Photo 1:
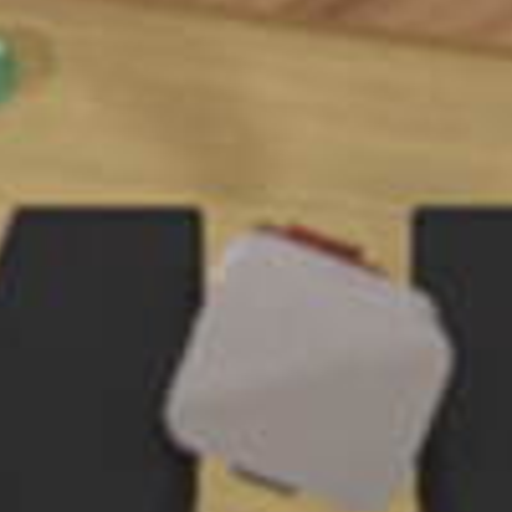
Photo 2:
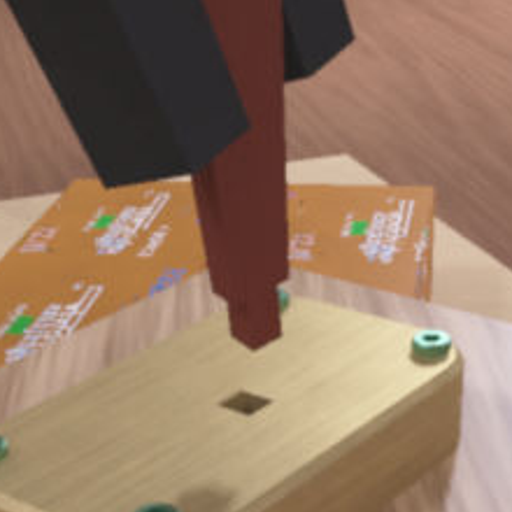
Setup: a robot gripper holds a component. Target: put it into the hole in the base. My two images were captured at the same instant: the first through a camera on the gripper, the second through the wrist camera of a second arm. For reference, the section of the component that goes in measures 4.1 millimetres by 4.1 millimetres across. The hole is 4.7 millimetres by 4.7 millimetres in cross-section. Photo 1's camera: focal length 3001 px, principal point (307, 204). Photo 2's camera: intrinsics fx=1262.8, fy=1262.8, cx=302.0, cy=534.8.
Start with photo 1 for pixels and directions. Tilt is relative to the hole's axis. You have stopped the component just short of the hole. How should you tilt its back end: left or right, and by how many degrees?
Left, 10°
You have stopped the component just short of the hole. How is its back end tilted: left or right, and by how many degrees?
Right, 10°
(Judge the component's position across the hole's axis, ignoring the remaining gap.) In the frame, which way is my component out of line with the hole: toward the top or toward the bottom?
top
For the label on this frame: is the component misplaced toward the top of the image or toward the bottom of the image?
Top
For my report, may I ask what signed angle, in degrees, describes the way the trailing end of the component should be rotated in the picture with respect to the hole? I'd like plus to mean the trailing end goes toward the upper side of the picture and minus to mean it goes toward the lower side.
-3°
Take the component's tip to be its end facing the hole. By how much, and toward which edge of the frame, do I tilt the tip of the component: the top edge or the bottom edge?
3° toward the top edge
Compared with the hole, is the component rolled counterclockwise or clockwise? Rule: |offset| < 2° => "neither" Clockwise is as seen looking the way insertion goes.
clockwise
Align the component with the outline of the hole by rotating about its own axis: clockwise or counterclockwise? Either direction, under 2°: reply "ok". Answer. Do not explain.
counterclockwise
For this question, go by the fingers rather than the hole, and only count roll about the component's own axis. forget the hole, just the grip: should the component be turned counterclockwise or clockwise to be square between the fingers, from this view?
counterclockwise
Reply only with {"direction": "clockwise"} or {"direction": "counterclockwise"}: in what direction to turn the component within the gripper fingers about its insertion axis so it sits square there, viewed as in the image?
{"direction": "counterclockwise"}
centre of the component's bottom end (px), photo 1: (308, 264)
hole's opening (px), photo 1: (324, 277)
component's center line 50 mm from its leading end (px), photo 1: (308, 369)
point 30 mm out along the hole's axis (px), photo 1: (228, 361)
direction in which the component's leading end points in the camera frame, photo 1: [0.00, -0.07, 1.00]
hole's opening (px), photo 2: (246, 401)
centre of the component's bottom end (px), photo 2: (256, 337)
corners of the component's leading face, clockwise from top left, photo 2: (230, 337), (259, 322), (282, 337), (253, 352)
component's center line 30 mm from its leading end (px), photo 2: (227, 71)
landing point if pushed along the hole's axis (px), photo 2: (260, 407)
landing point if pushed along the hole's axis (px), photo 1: (332, 244)
